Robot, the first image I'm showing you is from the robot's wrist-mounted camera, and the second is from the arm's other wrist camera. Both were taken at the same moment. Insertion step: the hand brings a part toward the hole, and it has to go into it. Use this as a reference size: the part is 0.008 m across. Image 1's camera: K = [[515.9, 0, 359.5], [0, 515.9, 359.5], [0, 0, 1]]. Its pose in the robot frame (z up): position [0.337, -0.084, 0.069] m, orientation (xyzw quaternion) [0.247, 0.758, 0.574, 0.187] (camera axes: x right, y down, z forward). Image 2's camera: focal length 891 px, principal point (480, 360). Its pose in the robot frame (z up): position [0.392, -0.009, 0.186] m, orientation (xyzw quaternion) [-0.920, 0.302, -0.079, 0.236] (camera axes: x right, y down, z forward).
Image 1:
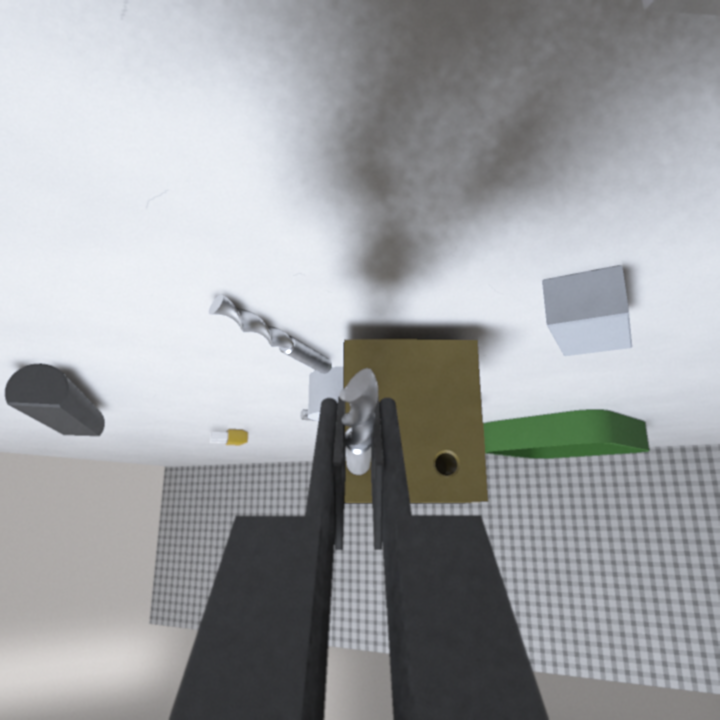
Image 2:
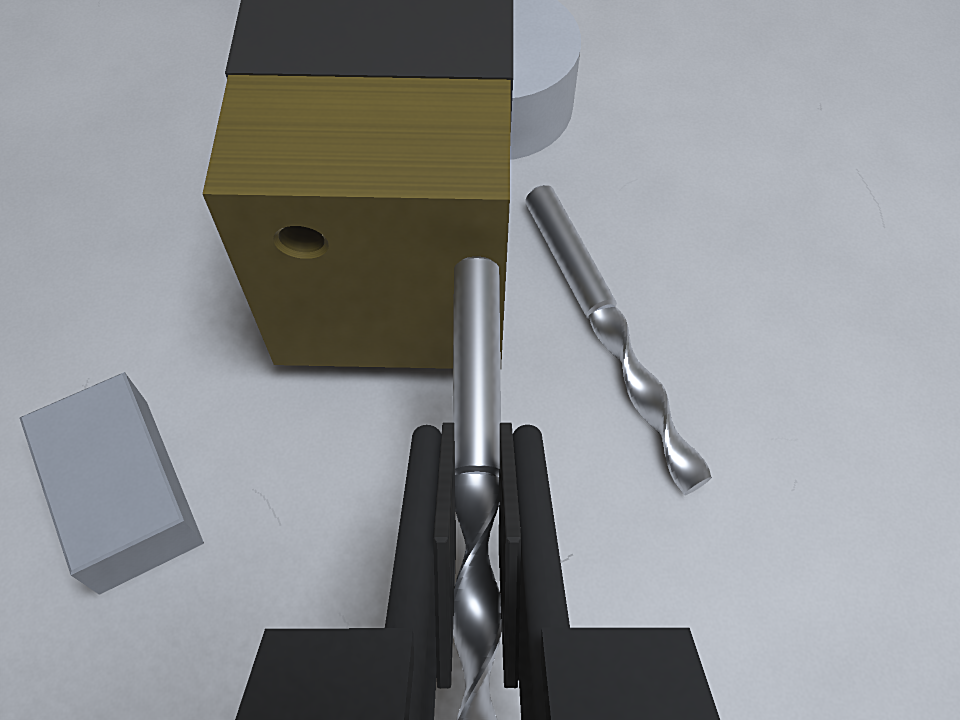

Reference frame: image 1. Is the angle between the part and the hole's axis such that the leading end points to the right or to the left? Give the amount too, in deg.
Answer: right, 1 degree
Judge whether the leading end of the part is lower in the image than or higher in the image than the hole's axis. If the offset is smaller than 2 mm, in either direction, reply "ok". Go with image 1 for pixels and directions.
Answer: ok
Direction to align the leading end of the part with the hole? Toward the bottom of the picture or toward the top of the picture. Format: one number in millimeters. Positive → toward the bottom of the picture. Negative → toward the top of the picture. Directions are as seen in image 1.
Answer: -0.2
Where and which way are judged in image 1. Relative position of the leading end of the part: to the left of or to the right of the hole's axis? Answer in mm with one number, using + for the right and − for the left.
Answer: -31.9
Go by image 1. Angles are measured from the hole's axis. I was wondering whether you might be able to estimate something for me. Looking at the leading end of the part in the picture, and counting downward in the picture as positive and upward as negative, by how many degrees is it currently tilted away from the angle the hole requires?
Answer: +6°
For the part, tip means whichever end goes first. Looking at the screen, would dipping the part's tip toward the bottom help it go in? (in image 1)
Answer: No
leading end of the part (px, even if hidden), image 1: (358, 463)
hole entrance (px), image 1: (446, 464)
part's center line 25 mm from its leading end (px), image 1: (358, 448)
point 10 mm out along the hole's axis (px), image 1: (452, 461)
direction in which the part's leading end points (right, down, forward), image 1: [0.00, 0.36, 0.93]
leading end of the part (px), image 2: (476, 265)
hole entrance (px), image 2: (301, 242)
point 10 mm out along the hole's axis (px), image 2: (294, 289)
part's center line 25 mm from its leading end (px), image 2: (476, 396)
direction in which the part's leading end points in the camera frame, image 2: [0.00, -0.92, 0.39]
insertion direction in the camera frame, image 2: [0.02, -0.88, 0.48]
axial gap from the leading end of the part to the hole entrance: 4.3 mm
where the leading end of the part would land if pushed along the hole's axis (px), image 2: (477, 245)
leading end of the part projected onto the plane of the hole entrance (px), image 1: (358, 464)
